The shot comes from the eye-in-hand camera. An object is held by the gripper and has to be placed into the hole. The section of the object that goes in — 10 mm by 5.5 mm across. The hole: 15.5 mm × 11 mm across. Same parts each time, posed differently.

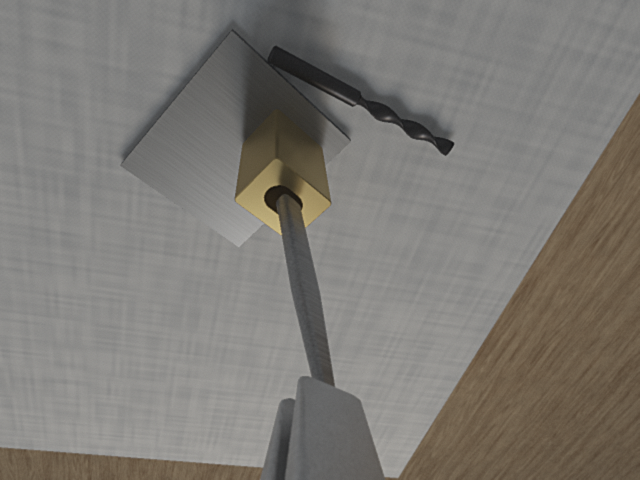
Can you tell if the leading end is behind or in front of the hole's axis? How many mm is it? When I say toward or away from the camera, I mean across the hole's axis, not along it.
In front, 1.7 mm
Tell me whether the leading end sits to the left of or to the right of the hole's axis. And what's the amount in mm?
Right, 1.5 mm
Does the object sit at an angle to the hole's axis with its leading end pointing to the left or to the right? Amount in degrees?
Left, 6°
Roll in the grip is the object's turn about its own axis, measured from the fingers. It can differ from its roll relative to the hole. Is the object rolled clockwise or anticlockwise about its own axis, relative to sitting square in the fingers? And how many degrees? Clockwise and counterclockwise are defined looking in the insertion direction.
Clockwise, 14°
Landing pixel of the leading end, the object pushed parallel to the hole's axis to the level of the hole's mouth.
(287, 197)

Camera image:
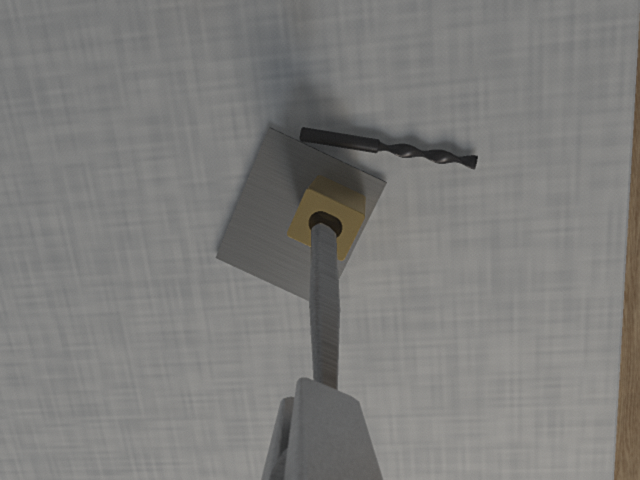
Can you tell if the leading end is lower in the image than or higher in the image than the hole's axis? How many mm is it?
Higher, 5.5 mm
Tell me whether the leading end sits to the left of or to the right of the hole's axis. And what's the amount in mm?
Right, 1.9 mm
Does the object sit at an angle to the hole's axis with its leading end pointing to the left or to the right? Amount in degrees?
Left, 5°
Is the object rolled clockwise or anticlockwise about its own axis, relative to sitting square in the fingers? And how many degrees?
0°
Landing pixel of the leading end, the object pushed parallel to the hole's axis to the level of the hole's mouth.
(329, 213)
